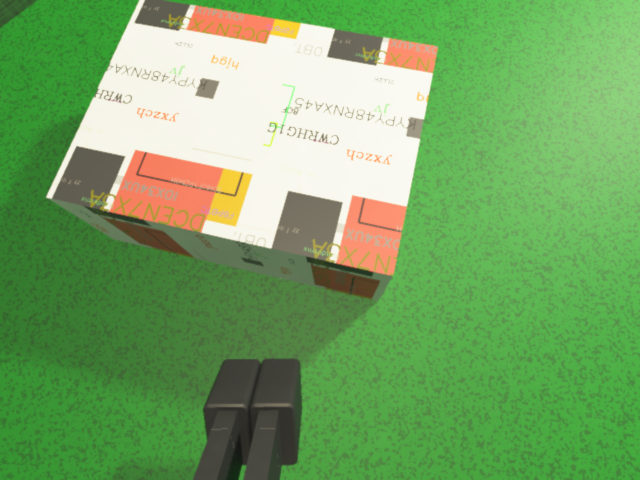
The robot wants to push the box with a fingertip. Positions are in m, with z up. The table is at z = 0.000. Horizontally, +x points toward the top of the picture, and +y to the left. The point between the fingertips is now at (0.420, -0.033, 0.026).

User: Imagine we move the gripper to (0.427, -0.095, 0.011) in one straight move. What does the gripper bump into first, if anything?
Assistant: Nothing

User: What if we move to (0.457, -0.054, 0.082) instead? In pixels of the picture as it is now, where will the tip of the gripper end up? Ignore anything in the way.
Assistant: (336, 182)
